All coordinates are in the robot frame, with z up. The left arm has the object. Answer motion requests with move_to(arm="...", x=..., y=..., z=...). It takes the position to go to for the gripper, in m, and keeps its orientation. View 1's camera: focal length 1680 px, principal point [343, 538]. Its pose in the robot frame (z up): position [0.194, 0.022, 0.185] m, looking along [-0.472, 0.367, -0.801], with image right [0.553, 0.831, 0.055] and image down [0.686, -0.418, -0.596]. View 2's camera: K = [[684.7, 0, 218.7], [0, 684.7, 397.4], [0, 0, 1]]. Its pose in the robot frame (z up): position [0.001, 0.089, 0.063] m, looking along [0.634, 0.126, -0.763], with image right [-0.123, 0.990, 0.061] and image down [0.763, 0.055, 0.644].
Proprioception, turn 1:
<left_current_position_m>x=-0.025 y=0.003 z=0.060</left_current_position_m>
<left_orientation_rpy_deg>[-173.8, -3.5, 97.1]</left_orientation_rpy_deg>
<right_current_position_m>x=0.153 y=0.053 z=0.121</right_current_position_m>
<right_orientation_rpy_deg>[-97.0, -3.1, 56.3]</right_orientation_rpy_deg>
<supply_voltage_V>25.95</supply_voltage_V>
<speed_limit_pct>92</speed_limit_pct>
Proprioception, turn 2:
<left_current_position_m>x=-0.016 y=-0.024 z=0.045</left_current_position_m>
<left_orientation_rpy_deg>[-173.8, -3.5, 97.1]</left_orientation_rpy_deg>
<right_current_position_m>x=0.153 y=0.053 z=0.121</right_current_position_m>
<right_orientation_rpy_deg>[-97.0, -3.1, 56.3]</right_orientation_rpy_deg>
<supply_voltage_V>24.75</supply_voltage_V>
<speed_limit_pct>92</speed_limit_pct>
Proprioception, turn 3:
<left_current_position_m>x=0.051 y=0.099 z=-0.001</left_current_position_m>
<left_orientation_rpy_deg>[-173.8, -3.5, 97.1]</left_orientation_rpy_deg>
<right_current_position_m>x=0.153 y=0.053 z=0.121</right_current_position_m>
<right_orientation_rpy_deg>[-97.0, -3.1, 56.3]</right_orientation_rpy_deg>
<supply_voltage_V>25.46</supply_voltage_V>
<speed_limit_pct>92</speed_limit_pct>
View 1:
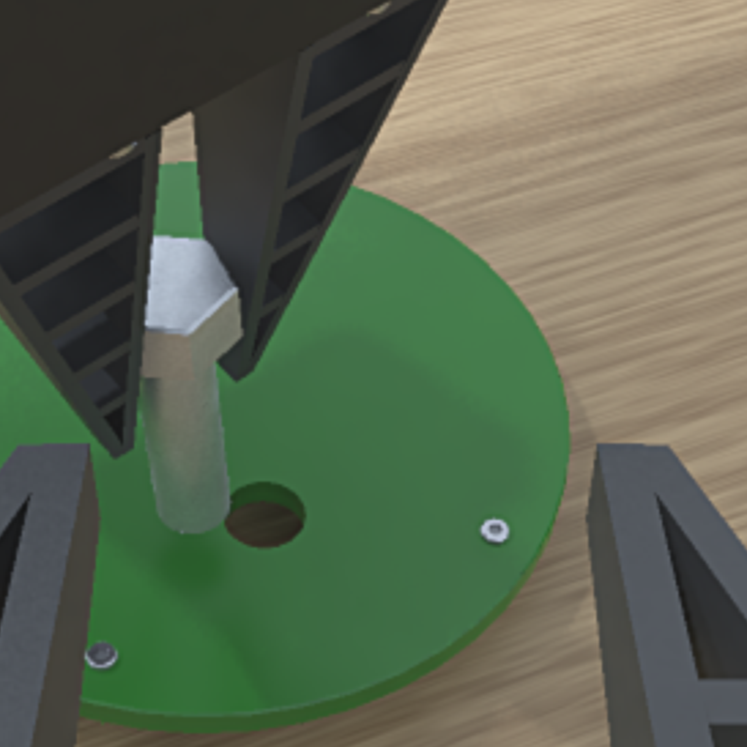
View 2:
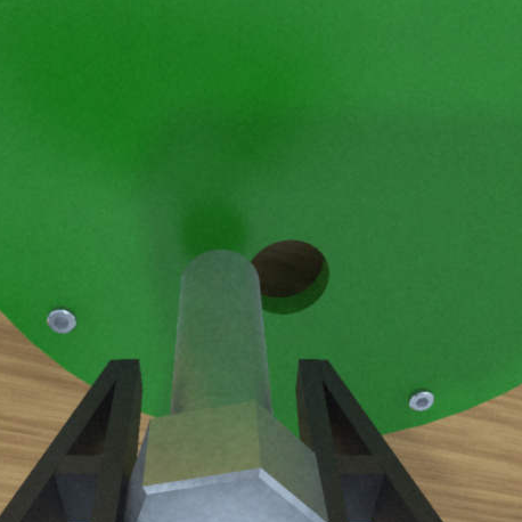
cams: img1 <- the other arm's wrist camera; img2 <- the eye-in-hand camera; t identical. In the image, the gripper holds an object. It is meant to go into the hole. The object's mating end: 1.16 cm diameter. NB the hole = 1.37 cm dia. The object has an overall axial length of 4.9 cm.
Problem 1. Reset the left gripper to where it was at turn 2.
move_to(arm="left", x=-0.016, y=-0.024, z=0.045)
